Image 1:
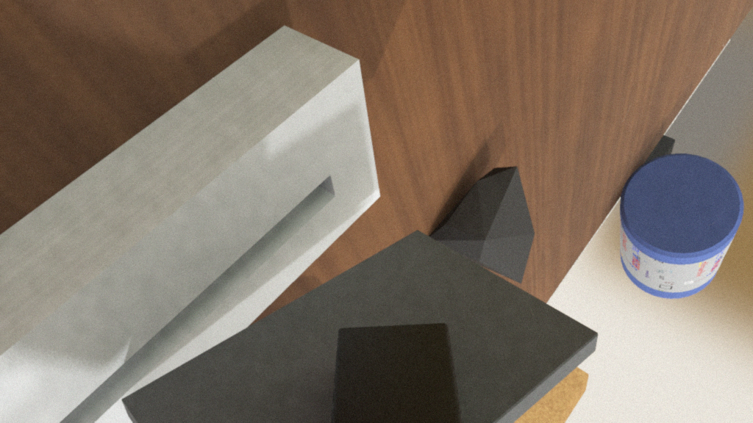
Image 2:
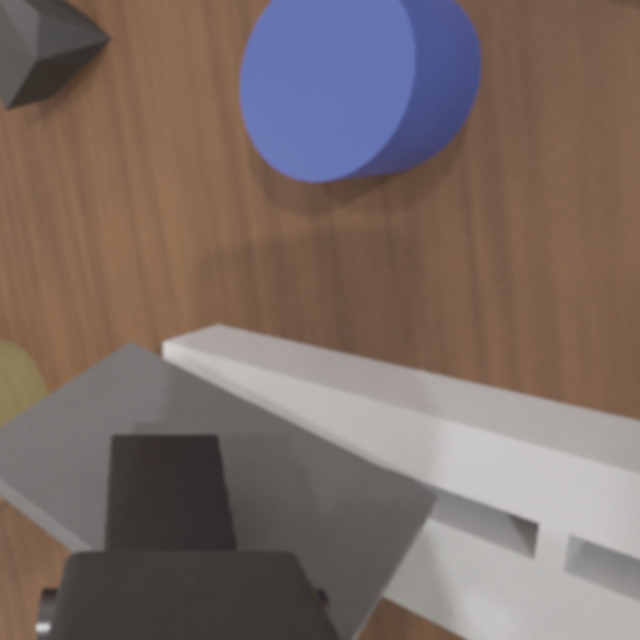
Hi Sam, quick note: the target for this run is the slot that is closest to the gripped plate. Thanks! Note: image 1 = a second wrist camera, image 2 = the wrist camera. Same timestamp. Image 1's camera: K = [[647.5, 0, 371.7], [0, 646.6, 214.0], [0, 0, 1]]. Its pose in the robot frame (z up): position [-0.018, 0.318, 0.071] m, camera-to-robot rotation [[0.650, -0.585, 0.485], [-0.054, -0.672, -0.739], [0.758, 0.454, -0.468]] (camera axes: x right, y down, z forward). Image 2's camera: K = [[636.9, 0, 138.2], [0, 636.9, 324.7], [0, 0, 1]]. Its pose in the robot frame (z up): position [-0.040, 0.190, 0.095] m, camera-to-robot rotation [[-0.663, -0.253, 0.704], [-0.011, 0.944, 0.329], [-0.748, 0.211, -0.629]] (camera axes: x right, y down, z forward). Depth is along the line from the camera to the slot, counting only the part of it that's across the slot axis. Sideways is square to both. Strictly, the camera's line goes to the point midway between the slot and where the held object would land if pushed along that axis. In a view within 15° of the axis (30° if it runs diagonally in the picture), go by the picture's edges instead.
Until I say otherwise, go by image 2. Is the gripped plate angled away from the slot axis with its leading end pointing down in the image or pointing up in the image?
up

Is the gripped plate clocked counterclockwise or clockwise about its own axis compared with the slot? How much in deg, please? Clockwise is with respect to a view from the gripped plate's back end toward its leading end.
14 degrees clockwise

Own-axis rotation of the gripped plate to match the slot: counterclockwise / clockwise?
counterclockwise

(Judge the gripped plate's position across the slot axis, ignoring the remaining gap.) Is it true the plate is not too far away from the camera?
No

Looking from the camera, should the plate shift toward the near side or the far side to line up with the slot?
Near side
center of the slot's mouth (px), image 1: (202, 306)
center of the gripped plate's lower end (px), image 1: (290, 310)
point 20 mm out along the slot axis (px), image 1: (302, 387)
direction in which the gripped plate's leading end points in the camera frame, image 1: [-0.65, -0.38, 0.66]
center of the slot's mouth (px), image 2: (335, 465)
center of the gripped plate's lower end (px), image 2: (261, 414)
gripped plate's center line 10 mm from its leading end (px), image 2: (224, 449)
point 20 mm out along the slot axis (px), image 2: (252, 518)
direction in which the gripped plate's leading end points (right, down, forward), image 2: [0.65, -0.42, 0.63]
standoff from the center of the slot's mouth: 6.2 mm
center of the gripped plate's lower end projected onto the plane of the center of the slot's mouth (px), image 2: (285, 402)
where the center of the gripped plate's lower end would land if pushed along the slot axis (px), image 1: (263, 289)
